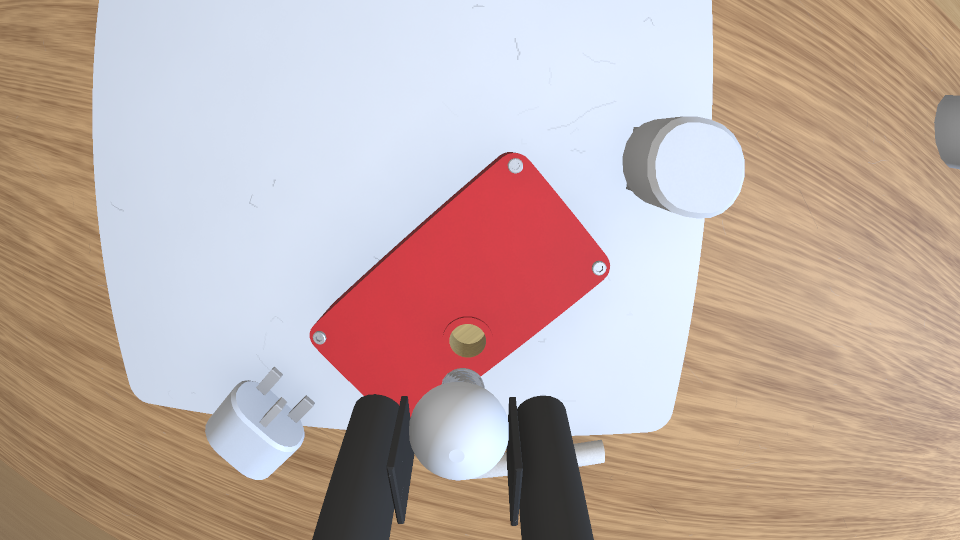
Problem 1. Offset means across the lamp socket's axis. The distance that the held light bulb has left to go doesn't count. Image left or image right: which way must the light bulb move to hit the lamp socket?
Image right

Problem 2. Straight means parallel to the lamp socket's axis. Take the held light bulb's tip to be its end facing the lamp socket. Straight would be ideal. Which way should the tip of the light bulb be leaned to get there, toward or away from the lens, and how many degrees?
Toward the lens, 7°

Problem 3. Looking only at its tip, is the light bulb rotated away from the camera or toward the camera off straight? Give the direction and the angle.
Away from the camera, 7°

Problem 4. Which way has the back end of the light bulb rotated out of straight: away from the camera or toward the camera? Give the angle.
Toward the camera, 7°

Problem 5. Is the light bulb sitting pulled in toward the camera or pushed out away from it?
Pulled in toward the camera, 3.3 mm.

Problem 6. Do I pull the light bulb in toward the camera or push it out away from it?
Push it out away from the camera, 3.3 mm.

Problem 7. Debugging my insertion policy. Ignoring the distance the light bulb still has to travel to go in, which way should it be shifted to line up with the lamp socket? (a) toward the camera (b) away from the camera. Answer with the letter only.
b
